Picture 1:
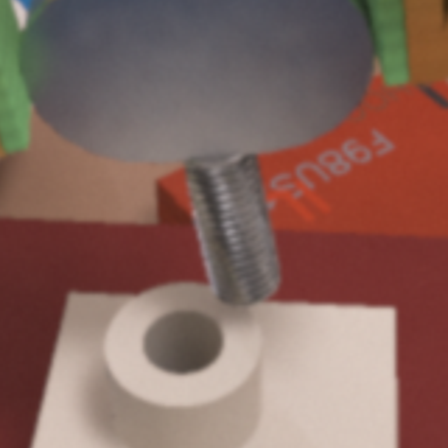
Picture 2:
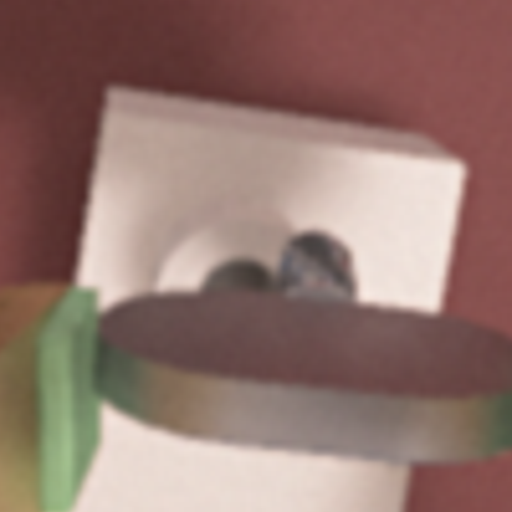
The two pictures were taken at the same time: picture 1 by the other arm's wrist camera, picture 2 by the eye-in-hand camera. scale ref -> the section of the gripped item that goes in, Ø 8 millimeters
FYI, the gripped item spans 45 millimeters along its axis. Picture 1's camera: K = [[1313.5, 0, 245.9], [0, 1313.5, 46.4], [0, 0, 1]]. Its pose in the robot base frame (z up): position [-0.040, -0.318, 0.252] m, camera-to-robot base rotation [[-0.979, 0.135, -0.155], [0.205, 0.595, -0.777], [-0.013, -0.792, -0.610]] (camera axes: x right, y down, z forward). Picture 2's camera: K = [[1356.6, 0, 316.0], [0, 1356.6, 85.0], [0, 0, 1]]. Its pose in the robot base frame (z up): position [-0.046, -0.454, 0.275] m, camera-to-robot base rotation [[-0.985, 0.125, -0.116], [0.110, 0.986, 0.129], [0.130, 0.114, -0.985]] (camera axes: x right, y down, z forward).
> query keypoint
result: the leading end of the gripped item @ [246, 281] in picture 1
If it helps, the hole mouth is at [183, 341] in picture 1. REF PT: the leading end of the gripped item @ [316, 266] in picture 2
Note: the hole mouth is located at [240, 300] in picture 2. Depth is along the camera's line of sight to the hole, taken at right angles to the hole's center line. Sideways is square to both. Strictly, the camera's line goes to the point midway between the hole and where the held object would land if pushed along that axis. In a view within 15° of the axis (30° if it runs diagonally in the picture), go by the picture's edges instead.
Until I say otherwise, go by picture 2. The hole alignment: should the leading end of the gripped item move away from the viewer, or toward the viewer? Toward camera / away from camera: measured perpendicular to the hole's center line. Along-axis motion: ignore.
away
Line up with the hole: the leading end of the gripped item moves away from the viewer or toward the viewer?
away
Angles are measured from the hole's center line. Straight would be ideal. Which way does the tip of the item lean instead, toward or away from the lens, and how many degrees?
Away from the lens, 3.2°
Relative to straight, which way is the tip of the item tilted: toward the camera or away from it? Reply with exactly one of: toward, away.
away
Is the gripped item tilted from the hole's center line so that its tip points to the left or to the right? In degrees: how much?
right, 6.8 degrees
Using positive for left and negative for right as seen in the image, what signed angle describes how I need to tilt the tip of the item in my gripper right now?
6.8°
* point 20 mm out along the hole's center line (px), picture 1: [175, 213]
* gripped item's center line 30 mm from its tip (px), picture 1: [202, 77]
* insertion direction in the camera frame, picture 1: [0.01, 0.79, 0.61]
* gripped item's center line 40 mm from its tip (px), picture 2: [316, 397]
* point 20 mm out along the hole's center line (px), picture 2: [256, 361]
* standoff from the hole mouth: 4.0 mm
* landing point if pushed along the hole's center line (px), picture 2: [311, 256]
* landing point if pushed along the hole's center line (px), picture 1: [246, 305]
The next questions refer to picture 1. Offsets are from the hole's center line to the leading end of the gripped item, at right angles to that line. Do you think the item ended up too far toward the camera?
No
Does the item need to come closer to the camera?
Yes.
